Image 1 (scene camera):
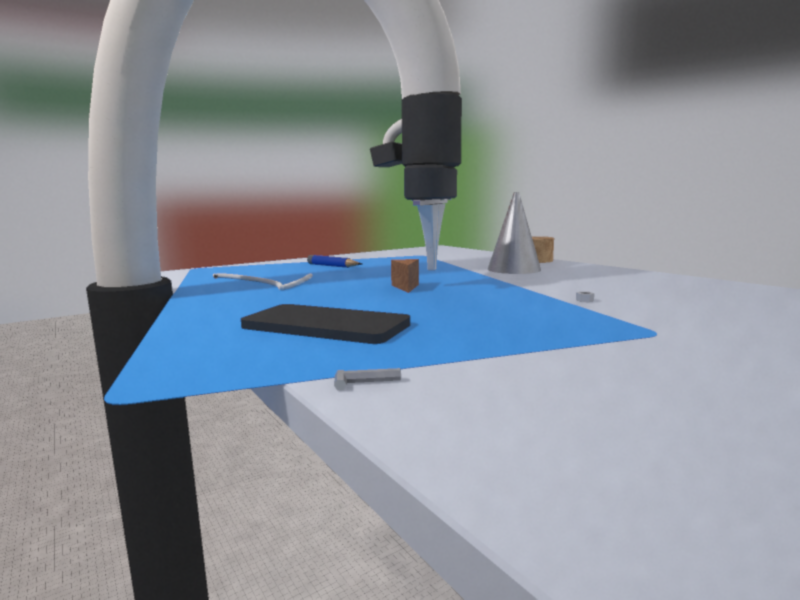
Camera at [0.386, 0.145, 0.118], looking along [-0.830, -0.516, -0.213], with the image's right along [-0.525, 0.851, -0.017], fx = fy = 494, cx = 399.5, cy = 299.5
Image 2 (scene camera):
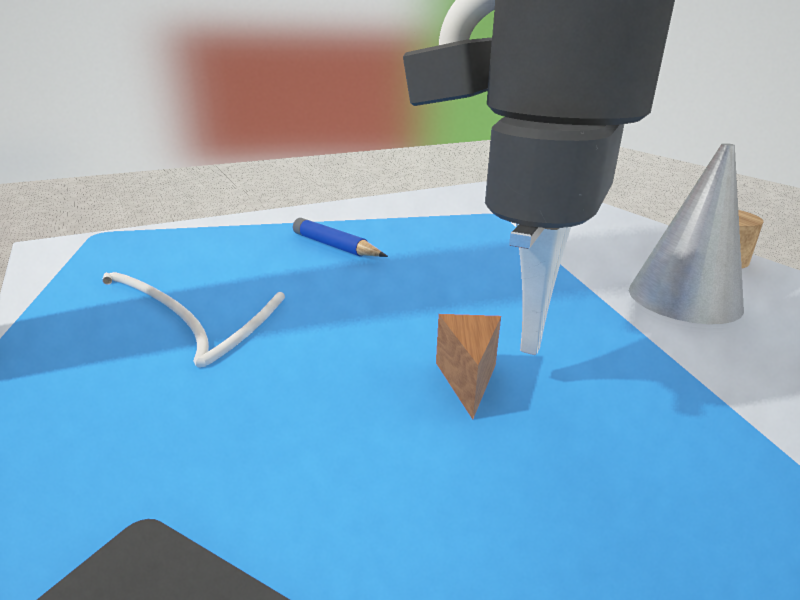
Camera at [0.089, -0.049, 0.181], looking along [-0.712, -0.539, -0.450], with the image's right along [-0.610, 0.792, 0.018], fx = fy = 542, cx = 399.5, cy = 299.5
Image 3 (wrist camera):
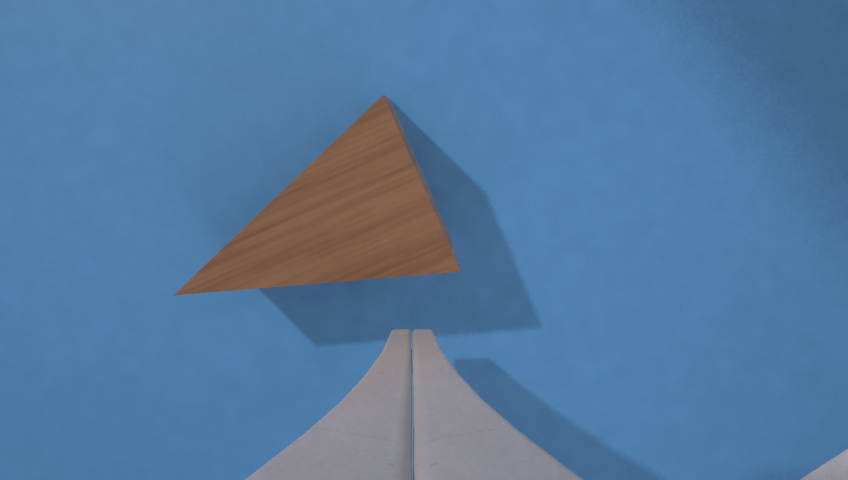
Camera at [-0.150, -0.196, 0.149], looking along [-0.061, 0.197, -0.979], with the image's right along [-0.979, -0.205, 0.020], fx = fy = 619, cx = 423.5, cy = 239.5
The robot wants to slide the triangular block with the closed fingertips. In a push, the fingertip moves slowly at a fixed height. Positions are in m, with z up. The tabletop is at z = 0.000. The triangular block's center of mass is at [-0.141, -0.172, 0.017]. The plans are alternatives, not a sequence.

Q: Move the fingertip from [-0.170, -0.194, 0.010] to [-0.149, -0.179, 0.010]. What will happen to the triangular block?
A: It slides along with almost no turn.

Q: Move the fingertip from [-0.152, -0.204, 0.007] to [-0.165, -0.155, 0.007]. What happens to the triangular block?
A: It slides, and turns clockwise by about 20° (seen from above).
